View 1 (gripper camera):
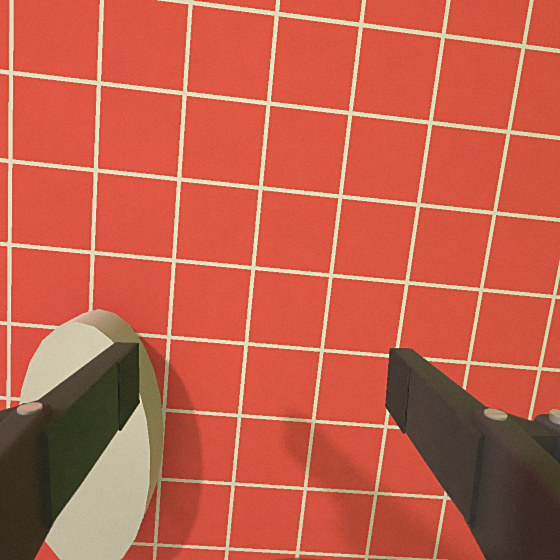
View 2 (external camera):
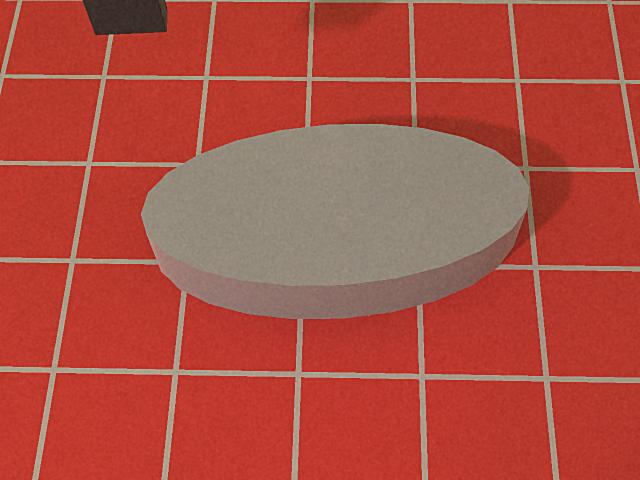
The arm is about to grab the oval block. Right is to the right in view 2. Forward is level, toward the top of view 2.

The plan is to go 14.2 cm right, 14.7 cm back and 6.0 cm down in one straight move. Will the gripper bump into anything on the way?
Yes.
